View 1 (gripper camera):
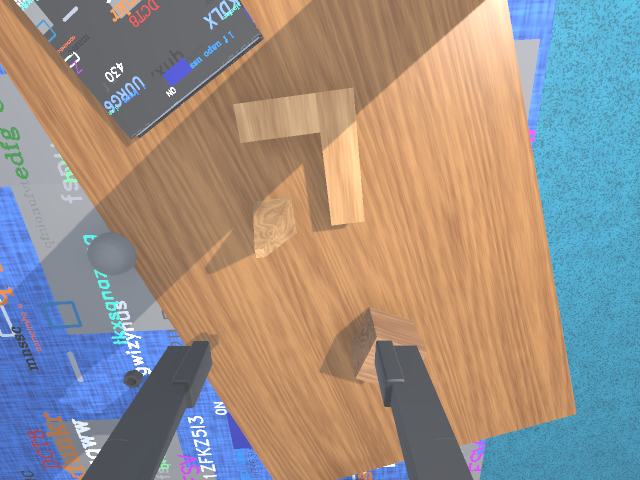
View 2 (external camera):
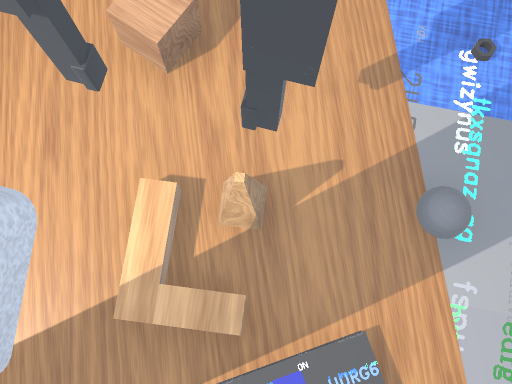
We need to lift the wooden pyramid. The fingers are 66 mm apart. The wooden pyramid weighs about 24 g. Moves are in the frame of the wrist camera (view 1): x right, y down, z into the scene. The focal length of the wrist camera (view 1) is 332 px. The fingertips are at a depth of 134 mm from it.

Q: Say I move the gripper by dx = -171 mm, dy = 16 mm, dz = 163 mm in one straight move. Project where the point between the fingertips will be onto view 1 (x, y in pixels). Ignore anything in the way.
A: (116, 308)

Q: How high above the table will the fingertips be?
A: 31 mm

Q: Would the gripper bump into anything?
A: No
